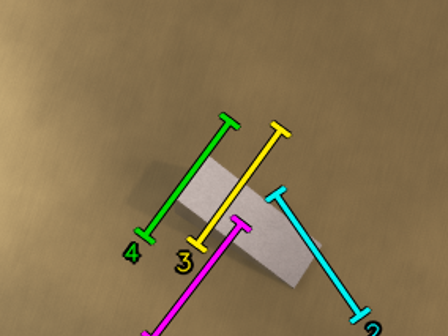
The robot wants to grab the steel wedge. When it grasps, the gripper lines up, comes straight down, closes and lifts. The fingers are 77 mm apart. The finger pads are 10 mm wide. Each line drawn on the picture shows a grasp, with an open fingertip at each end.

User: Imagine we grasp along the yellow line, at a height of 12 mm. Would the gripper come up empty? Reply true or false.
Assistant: false
